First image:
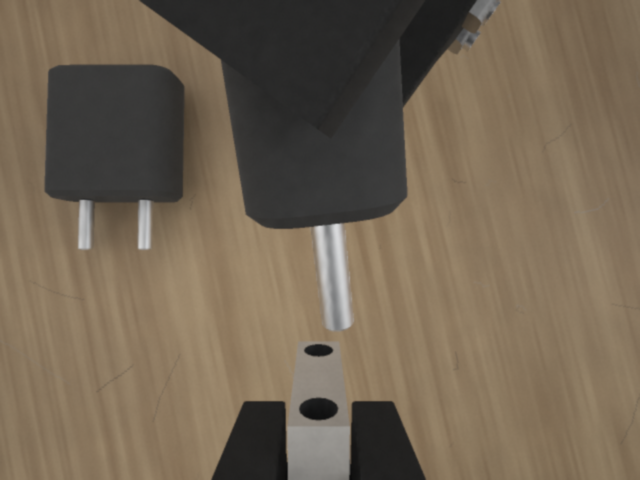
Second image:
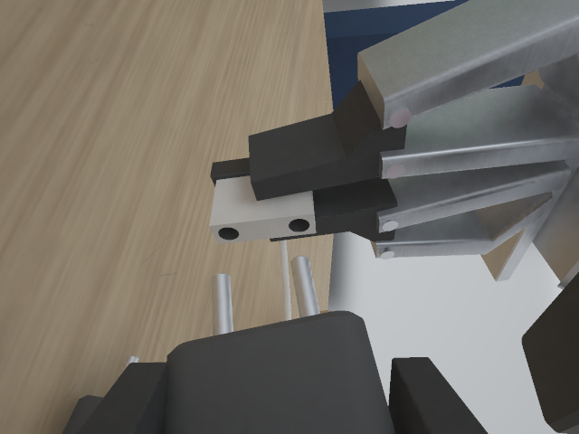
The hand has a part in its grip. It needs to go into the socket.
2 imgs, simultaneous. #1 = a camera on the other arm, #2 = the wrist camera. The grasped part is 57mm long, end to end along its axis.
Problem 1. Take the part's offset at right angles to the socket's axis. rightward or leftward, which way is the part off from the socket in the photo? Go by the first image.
rightward
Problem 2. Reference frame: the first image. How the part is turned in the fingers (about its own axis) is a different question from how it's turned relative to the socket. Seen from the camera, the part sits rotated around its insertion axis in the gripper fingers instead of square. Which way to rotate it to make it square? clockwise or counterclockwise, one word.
clockwise
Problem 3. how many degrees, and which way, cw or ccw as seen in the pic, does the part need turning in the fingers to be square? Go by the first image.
10.8° cw
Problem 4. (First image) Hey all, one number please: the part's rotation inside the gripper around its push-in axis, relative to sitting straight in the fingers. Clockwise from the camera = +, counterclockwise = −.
-10.8°
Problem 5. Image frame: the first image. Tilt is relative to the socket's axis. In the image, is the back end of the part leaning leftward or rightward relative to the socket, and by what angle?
Leftward, 6.2°
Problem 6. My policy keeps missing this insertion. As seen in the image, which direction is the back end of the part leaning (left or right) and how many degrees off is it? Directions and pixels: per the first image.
Left, 6.2 degrees
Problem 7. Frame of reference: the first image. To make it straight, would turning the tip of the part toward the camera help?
Yes
